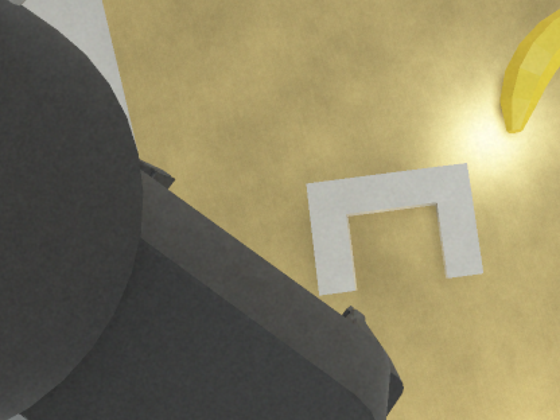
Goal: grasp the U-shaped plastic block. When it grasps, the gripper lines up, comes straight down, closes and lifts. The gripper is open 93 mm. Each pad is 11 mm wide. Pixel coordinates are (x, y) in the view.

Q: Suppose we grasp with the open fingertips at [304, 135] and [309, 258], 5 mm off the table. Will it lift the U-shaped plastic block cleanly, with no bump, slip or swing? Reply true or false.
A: false
